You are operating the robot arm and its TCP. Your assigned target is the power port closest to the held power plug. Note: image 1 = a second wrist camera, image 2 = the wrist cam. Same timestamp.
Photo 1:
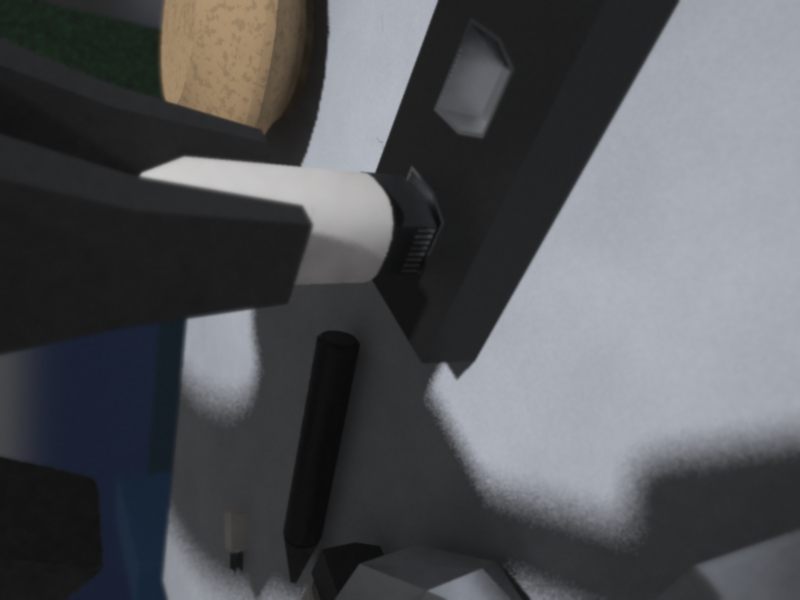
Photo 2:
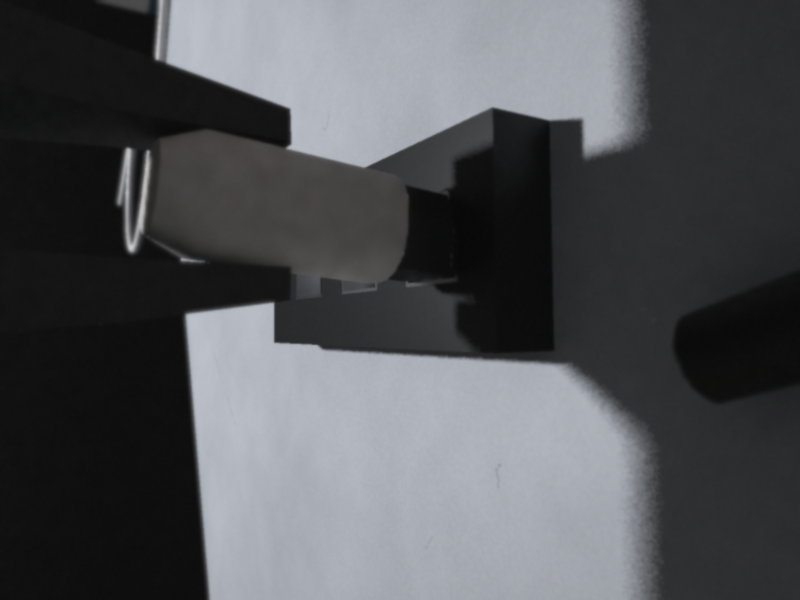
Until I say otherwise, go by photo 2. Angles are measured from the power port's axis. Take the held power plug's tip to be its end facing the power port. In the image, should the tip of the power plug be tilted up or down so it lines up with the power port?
up
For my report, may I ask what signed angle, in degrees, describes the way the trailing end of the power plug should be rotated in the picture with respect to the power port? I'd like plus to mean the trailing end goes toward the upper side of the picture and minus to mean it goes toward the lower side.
-5.0°
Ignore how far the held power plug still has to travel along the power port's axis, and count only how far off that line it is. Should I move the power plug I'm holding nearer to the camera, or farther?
I should move it farther.
